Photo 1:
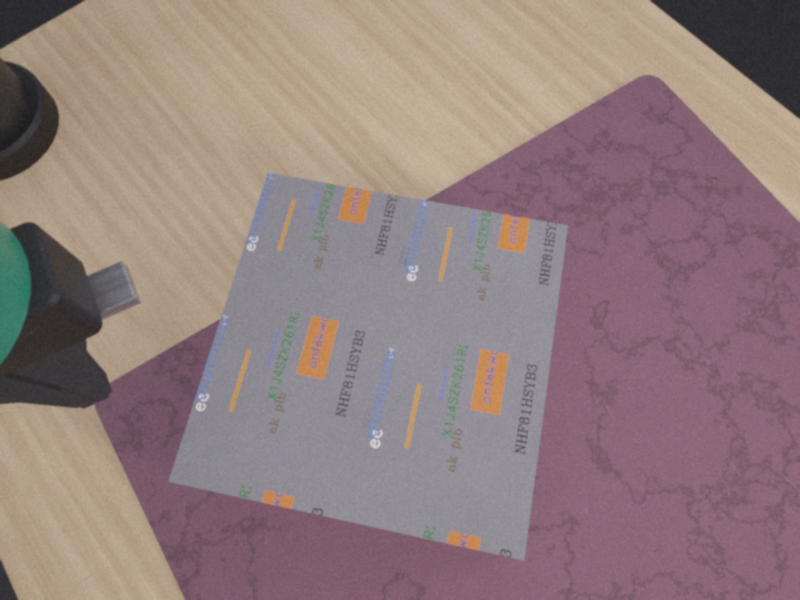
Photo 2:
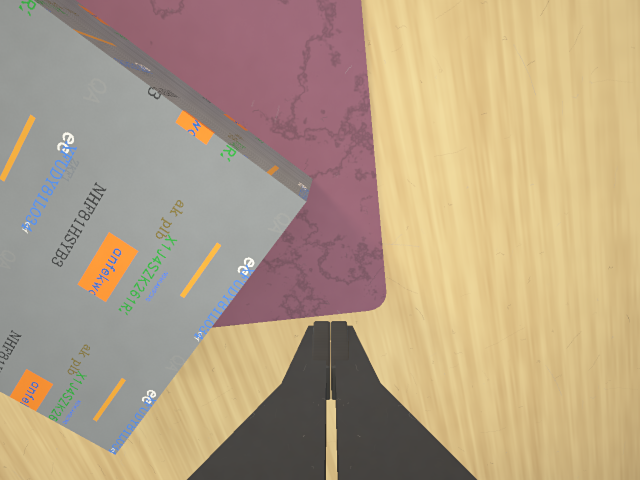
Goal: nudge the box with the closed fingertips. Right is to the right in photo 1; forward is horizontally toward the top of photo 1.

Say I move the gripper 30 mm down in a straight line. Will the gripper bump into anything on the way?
No.
